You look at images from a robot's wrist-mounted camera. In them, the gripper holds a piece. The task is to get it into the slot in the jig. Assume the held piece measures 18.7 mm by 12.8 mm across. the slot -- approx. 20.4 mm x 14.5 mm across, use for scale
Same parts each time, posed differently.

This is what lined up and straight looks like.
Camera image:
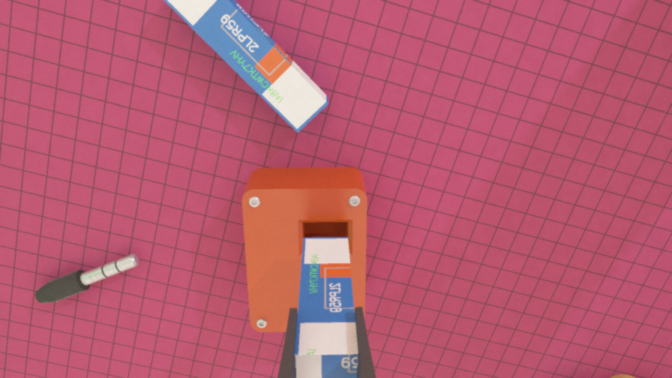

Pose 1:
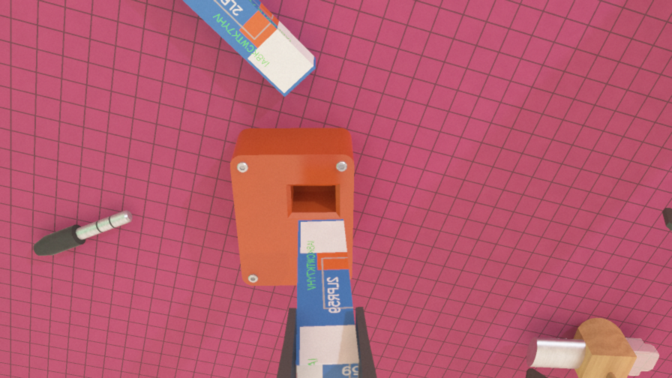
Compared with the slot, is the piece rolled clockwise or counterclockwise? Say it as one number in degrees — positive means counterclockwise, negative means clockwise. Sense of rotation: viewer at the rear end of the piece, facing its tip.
0

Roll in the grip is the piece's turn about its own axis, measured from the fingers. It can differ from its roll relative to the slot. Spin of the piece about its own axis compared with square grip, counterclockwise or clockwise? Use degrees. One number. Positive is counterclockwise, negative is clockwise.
0

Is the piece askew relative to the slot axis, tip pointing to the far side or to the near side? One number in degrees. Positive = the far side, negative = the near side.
0

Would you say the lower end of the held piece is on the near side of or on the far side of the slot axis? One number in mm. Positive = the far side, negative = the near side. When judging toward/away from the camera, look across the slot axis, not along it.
1

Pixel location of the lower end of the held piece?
(321,232)

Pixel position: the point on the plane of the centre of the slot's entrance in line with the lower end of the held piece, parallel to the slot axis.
(321,202)

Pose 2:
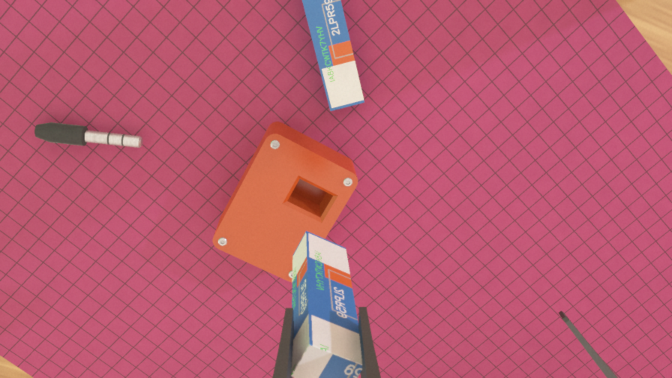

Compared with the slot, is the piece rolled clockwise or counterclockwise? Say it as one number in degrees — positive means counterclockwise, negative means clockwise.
2

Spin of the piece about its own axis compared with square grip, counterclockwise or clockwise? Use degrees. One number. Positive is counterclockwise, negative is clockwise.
-27

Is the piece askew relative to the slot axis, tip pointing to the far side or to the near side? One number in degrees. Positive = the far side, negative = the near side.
-1

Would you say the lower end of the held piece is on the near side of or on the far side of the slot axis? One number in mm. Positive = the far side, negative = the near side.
-2

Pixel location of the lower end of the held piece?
(319,251)

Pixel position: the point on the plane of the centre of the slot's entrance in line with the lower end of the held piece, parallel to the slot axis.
(315,196)

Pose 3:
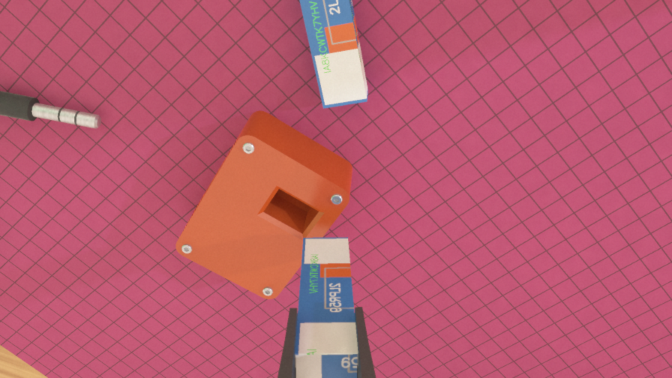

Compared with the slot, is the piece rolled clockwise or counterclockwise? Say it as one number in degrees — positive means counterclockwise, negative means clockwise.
32

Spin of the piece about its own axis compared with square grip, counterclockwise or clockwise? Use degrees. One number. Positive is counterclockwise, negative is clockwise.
0

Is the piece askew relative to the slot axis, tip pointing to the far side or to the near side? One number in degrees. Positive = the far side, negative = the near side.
9

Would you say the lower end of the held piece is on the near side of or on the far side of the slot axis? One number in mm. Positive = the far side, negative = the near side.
6

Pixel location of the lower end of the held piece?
(325,250)

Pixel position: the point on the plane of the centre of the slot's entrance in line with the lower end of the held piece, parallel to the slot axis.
(328,233)

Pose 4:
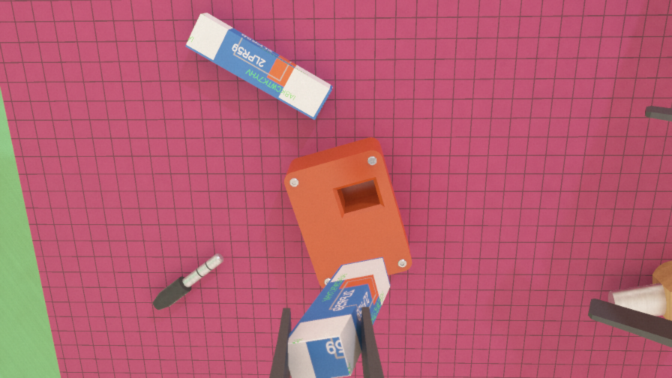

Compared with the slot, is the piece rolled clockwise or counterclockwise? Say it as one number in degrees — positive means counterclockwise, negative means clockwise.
0

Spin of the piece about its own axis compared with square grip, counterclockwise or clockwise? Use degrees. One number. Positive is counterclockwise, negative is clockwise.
15

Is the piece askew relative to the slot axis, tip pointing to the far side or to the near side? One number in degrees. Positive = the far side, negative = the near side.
9

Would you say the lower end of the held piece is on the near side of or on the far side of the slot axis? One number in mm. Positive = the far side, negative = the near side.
9

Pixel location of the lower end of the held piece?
(365,274)

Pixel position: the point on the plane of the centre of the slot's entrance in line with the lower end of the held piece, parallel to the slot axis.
(363,214)

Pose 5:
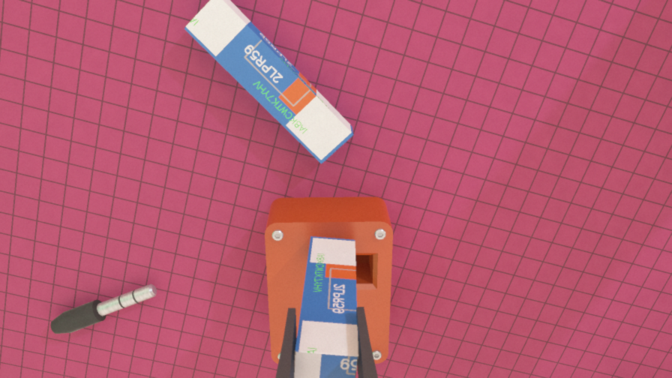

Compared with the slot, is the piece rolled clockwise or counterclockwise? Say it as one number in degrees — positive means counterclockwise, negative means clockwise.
-5

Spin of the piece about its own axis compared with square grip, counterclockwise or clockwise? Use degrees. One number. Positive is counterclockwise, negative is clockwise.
-5

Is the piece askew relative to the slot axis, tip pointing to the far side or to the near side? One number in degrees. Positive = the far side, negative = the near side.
1

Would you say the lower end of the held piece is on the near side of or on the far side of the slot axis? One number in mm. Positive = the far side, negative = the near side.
-11

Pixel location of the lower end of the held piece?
(331,251)

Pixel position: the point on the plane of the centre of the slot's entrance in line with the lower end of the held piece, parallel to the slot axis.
(331,250)

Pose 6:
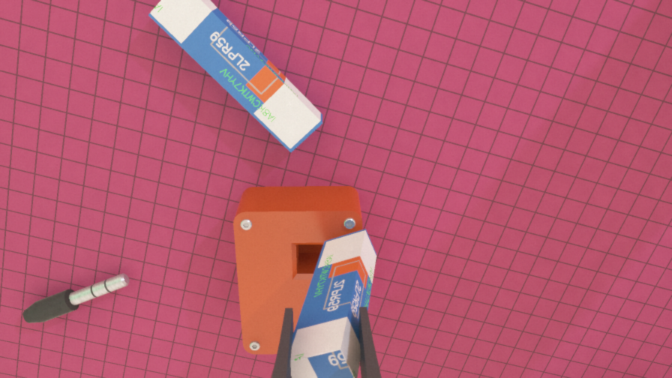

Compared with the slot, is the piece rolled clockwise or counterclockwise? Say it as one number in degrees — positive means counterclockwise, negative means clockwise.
22

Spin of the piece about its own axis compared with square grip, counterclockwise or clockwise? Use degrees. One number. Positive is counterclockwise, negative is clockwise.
22

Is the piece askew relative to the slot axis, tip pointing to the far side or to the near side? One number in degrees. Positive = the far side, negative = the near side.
0

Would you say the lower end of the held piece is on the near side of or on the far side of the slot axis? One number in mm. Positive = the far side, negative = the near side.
-7

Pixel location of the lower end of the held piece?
(350,247)

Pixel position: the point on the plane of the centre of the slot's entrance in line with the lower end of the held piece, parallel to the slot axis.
(350,245)

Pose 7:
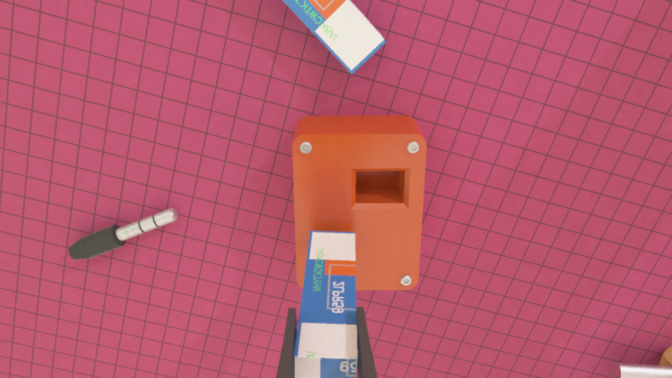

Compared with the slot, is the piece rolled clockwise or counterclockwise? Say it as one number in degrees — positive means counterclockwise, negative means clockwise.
-2

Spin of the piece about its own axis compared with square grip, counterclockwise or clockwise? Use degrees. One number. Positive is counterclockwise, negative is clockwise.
-2

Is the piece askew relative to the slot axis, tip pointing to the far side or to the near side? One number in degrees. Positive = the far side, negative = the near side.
-2

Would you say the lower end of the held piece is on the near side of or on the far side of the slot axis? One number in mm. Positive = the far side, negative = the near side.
22

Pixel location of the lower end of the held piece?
(332,244)

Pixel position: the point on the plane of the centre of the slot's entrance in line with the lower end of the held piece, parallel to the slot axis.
(332,239)
